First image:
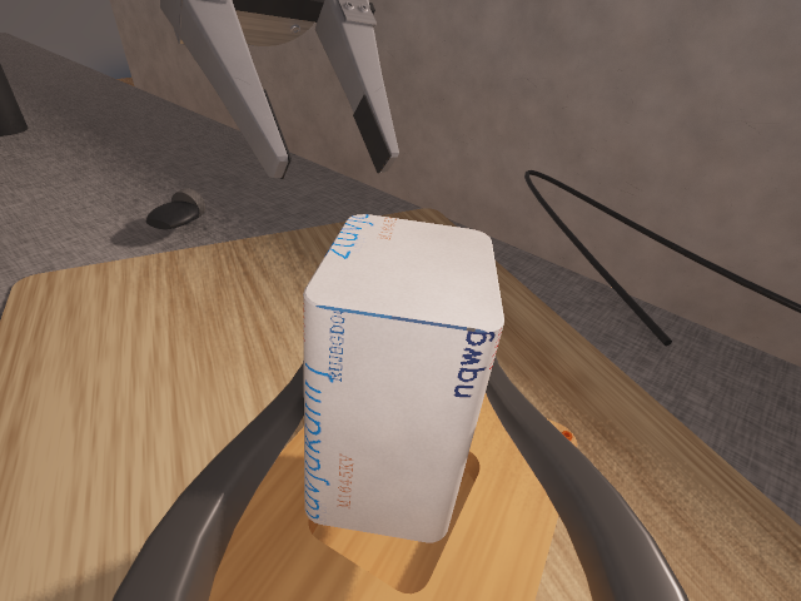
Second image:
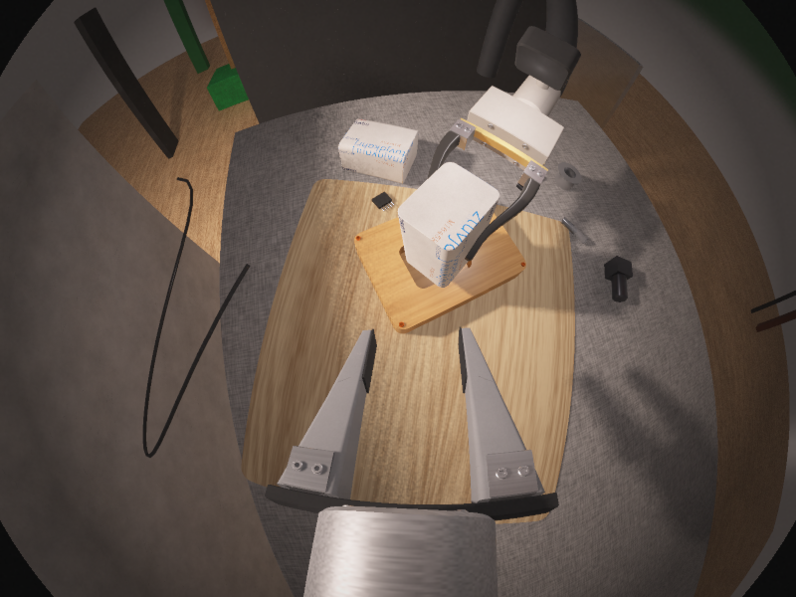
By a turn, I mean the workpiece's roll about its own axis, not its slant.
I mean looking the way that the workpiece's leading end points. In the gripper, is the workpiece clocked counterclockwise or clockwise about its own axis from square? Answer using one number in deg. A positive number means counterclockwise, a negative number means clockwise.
-6.4
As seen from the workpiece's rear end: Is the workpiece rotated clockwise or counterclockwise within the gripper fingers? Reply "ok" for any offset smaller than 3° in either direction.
clockwise
